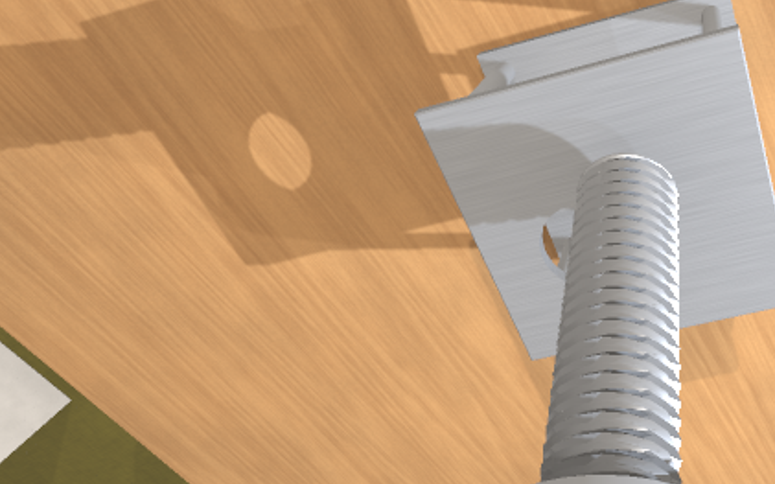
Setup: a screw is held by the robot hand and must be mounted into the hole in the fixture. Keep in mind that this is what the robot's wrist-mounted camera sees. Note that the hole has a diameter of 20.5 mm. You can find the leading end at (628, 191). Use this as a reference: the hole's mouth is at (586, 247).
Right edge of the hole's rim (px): (632, 258)
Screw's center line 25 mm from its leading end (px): (622, 285)
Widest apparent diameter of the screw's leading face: 93 px
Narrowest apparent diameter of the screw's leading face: 72 px
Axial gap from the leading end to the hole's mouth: 9 mm
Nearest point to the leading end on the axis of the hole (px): (581, 267)
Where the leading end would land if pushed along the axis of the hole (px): (631, 173)
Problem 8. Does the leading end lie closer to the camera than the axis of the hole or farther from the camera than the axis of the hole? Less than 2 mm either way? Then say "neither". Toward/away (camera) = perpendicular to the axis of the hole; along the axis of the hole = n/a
Closer
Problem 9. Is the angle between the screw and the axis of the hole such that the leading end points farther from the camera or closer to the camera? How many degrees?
15.9 degrees closer
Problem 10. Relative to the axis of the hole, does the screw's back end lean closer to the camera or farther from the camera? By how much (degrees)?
15.9 degrees farther
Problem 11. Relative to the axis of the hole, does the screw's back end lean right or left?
Right
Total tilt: 16.8 degrees
